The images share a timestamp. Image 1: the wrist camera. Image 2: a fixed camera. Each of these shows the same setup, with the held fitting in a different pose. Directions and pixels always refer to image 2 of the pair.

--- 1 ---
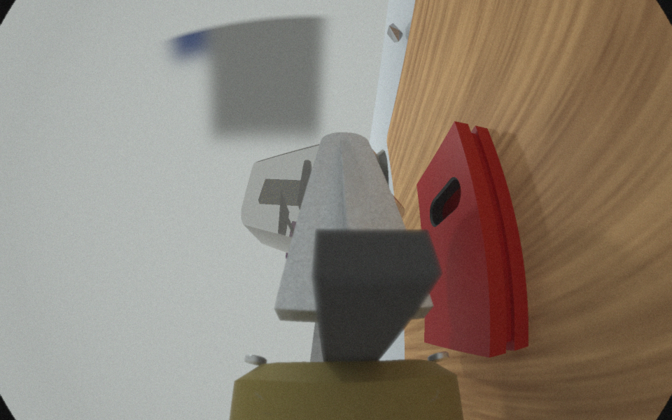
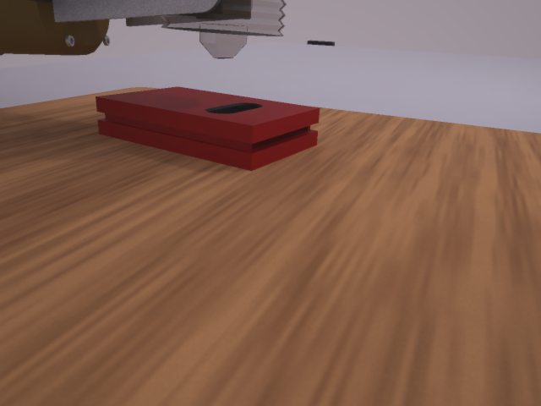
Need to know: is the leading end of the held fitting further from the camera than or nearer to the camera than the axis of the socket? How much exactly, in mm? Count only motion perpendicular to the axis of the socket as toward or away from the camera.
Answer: further, 5 mm
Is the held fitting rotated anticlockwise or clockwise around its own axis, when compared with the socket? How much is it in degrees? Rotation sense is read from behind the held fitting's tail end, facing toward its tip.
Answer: 0.0°
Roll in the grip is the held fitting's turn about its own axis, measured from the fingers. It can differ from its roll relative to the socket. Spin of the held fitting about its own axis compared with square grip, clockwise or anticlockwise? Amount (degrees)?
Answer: clockwise, 24.2°
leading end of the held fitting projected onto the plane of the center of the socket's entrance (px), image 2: (223, 105)

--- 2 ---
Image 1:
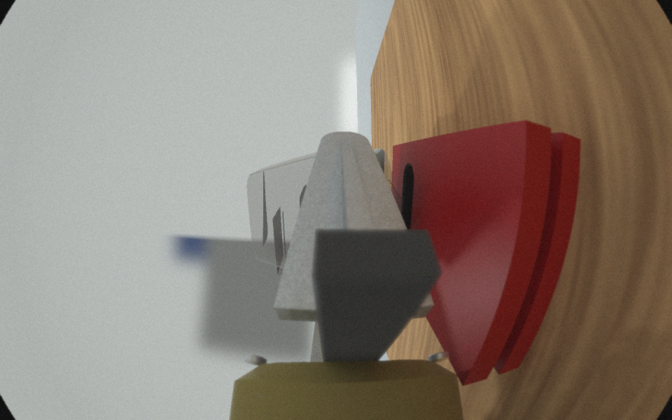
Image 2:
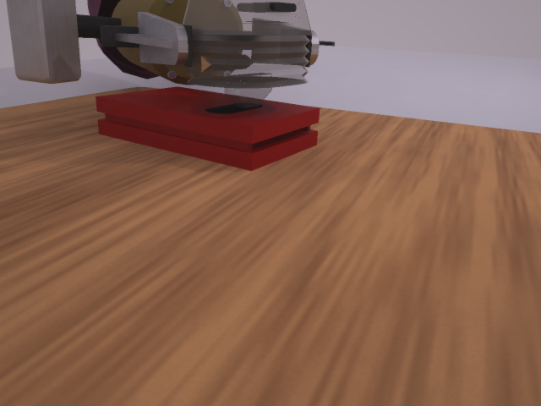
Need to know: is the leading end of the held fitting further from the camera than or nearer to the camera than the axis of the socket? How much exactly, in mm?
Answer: further, 1 mm
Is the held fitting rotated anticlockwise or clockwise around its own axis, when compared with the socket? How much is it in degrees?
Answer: clockwise, 5.7°
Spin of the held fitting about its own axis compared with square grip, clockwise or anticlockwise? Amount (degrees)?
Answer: anticlockwise, 24.2°
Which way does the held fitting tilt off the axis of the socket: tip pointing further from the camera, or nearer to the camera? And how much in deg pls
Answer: nearer, 1.4°
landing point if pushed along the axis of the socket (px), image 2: (249, 108)

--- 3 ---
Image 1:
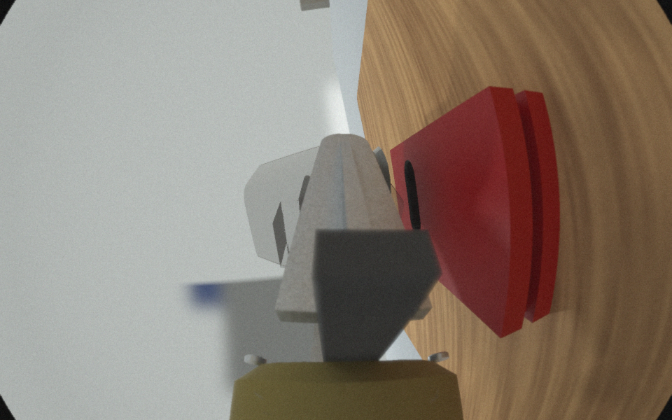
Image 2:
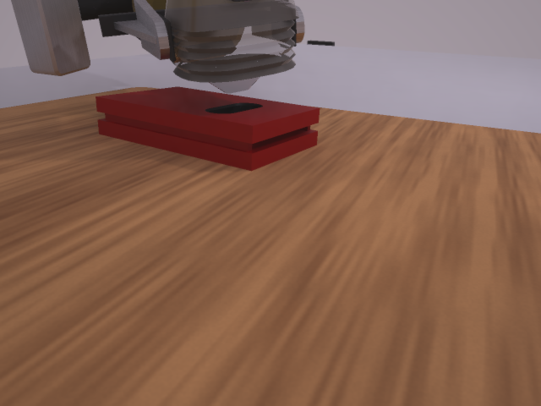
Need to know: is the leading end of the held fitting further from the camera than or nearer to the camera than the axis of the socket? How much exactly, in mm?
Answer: further, 6 mm
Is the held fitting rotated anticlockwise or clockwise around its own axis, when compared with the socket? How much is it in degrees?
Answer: clockwise, 27.8°
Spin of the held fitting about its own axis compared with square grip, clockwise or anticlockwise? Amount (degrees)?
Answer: anticlockwise, 8.7°
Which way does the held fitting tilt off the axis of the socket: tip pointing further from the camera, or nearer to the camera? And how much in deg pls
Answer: further, 7.6°
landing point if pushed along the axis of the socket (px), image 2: (236, 105)
